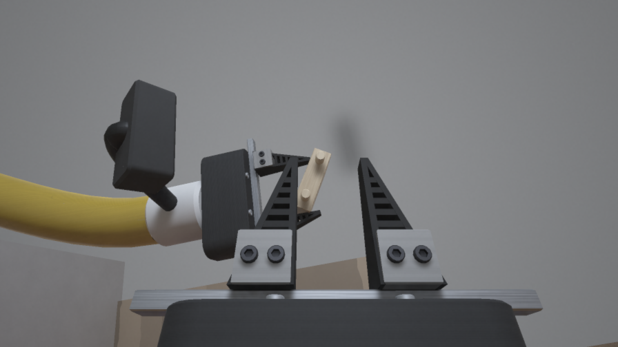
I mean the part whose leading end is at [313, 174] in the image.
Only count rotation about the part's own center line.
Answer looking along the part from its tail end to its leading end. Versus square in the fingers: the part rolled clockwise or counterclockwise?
counterclockwise

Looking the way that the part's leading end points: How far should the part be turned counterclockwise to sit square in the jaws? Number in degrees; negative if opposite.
-29.3

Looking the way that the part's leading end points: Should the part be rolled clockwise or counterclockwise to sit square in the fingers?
clockwise

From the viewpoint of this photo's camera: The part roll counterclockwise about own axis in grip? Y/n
no
